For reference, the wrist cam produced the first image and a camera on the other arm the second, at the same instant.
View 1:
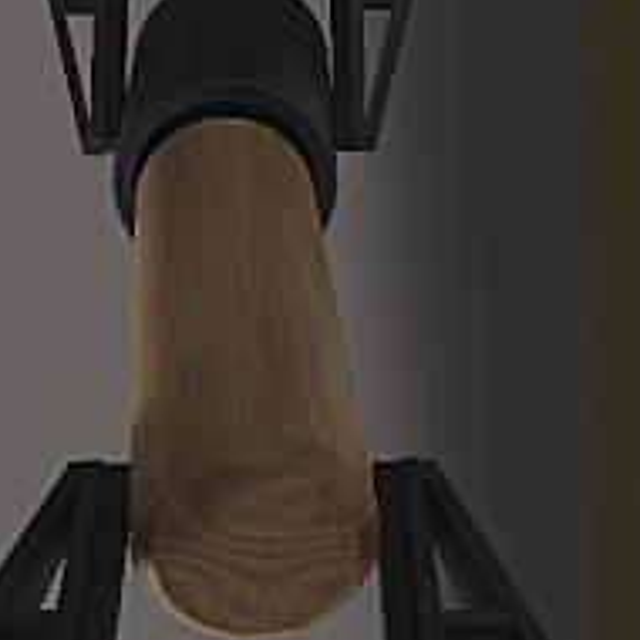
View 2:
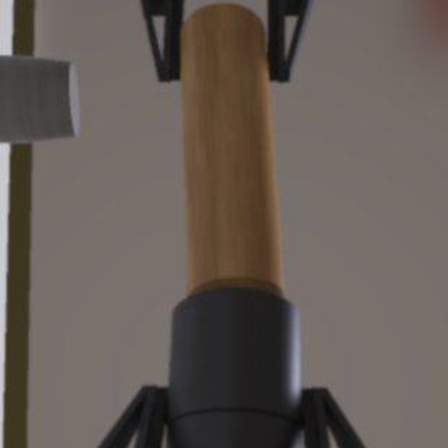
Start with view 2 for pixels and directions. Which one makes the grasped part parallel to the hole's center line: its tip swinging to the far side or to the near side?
Near side
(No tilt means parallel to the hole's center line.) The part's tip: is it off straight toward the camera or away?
Away, by 2°.
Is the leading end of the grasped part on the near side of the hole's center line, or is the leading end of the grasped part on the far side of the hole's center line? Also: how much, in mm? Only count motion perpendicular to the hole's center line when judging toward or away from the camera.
0.0 mm
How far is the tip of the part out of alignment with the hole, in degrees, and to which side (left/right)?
3 degrees, right
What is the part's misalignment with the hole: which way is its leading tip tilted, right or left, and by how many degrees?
Right, 3 degrees
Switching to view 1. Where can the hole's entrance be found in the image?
(224, 187)
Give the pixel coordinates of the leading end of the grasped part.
(224, 196)
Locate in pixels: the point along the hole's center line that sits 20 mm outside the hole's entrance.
(220, 262)
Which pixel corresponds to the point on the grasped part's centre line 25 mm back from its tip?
(232, 285)
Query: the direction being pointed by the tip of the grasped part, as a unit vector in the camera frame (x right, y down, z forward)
[-0.02, -0.53, 0.85]
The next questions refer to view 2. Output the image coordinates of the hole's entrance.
(235, 317)
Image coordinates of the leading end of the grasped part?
(235, 307)
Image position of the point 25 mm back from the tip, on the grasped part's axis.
(231, 208)
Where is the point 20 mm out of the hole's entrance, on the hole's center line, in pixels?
(237, 238)
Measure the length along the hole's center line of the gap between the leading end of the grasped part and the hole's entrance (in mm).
2.3 mm
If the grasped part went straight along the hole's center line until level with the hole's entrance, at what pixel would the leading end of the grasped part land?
(235, 317)
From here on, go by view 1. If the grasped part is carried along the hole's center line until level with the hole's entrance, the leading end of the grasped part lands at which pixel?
(224, 187)
